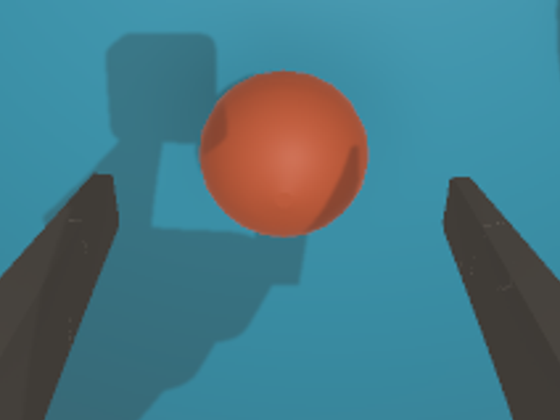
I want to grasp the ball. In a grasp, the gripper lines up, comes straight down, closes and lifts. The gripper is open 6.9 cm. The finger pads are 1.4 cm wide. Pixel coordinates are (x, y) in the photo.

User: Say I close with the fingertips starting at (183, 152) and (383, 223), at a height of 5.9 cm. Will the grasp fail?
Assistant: Yes
